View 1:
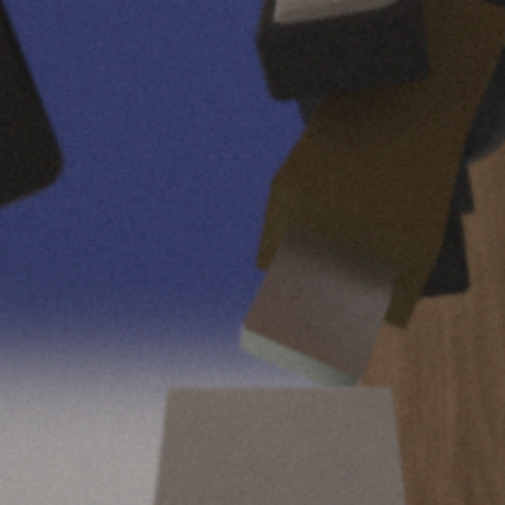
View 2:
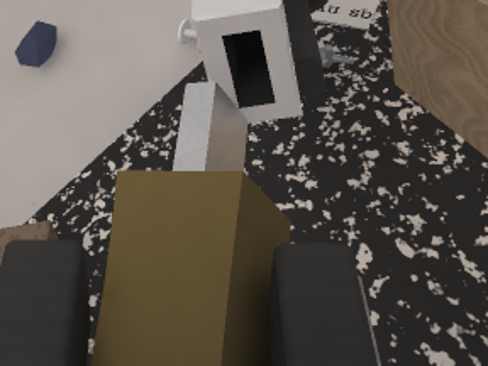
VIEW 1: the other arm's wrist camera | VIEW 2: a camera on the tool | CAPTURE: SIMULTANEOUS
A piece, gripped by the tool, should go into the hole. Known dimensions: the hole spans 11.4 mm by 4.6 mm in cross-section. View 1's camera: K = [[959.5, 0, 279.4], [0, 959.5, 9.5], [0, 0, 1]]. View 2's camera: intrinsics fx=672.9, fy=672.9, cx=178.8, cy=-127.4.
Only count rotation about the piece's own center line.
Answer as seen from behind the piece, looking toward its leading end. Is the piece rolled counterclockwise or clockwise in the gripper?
Counterclockwise
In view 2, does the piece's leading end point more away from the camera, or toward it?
Away
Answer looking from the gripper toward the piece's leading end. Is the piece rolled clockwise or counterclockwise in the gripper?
Counterclockwise
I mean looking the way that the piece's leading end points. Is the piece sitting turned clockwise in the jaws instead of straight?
No
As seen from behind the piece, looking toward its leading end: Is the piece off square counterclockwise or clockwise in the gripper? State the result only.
Counterclockwise
